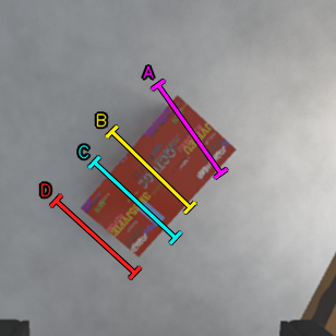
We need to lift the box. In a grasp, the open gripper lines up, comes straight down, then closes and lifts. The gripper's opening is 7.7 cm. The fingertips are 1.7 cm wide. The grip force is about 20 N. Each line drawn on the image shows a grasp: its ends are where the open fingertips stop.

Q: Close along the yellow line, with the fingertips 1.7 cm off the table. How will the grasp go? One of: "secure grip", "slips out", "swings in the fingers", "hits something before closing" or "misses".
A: secure grip
